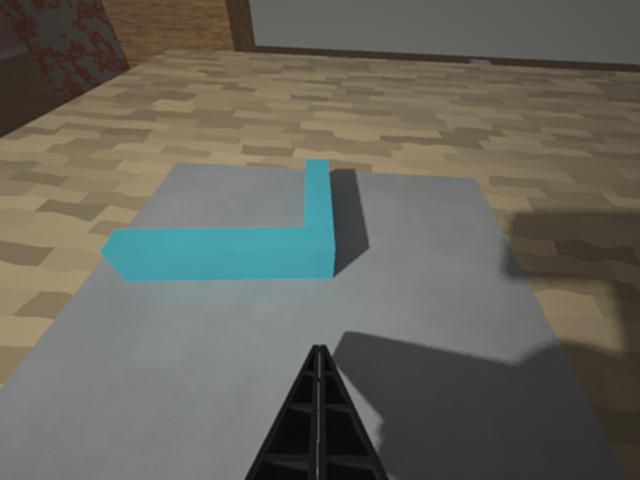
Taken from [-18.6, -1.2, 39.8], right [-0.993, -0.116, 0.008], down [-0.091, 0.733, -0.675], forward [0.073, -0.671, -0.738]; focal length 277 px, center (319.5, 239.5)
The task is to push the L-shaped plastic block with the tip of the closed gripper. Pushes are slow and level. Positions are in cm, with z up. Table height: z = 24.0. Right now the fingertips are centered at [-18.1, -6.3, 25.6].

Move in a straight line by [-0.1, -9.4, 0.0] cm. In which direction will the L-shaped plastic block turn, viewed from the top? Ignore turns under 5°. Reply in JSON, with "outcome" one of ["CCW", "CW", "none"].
{"outcome": "CCW"}
